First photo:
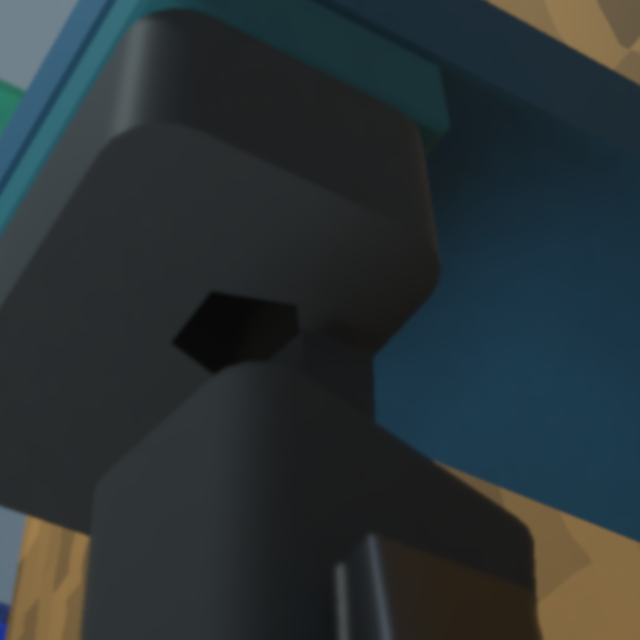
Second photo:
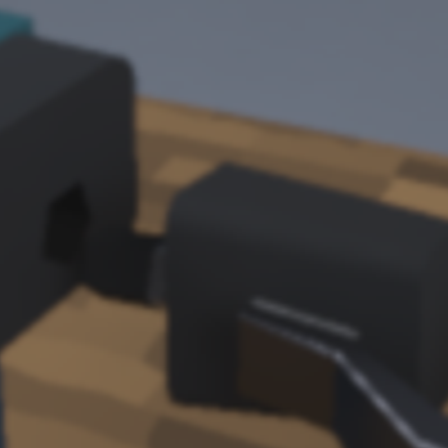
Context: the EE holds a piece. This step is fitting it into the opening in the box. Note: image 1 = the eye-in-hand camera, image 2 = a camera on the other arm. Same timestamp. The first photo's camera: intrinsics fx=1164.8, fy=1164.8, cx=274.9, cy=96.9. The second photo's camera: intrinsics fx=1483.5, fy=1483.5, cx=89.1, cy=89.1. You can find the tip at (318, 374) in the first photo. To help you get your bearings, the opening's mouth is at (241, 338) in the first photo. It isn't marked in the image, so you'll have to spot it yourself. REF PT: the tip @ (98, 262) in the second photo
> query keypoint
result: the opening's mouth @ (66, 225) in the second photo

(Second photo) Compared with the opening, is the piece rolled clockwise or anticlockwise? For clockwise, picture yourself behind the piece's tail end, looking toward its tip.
clockwise
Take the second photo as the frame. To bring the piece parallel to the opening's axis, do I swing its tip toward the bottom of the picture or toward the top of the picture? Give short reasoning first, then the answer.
Tip at (98, 262)
50 mm back along its center line: (354, 309)
If it were straight, that would be at (346, 341)
The difference has a component of 32.1 px toward the top of the picture
At about 5.96 px/mm, that's 32.1 / 5.96 = 5.4 mm
Its tail end leans asin(5.4 / 50) = 6° that way, so its tip points toward the bottom of the picture
Answer: up
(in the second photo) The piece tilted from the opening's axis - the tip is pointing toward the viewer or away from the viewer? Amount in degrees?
0 deg
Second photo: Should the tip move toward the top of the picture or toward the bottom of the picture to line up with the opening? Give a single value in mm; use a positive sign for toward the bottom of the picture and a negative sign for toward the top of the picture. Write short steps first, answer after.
Tip at (98, 262), opening at (66, 225)
Gap along the axis ≈ 4.4 mm
Pushed straight in, it lands at (78, 255)
Its miss has a component of 25.8 px toward the bottom of the picture
Scale that way ≈ 5.43 px/mm
Offset = 25.8 / 5.43 = 4.8 mm
Answer: -4.8
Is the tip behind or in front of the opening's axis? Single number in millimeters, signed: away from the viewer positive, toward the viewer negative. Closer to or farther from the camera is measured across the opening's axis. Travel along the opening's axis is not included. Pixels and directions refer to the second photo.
7.8
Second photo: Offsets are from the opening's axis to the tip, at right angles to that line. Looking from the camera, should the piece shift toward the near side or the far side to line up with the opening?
Near side
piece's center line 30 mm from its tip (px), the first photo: (313, 597)
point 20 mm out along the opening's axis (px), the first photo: (236, 480)
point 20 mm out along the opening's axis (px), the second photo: (160, 253)
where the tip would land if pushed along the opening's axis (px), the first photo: (317, 346)
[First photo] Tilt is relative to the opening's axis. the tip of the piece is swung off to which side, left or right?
right
